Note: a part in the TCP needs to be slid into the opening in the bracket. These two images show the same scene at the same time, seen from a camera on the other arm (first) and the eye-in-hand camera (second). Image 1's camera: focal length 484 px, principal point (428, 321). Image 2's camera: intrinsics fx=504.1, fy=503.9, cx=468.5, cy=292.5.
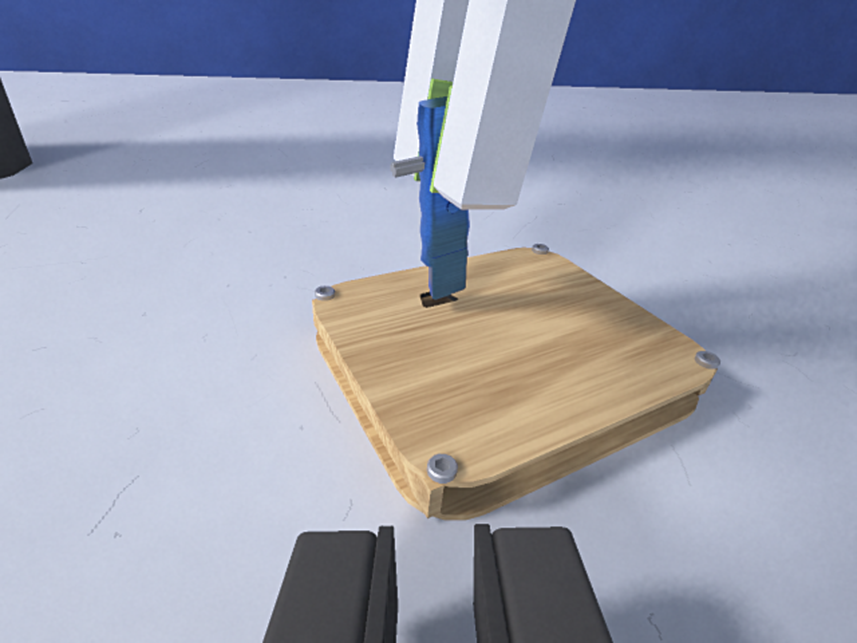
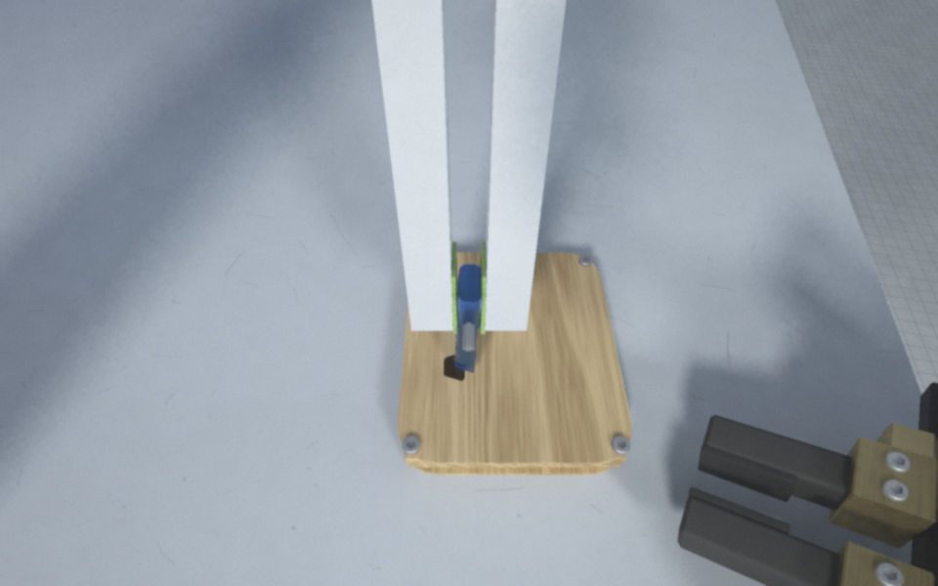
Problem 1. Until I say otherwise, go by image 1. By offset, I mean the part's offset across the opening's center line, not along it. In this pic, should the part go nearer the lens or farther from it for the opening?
Farther

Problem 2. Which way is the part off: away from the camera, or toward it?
toward

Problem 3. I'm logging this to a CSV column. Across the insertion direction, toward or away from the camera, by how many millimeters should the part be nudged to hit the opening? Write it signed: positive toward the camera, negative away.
-3

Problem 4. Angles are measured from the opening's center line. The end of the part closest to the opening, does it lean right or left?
It leans right.

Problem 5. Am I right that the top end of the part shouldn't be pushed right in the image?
No

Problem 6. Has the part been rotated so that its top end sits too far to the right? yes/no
no

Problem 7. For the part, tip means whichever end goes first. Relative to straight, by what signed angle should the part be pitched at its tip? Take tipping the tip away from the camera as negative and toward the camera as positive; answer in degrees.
+5°

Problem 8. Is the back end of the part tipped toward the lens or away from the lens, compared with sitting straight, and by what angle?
Toward the lens, 5°

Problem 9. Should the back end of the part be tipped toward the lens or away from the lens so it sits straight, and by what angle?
Away from the lens, 5°

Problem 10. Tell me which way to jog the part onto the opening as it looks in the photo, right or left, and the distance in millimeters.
Left, 2 millimeters

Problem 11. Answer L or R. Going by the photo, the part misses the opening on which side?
R

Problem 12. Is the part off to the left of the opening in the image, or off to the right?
It's off to the right.
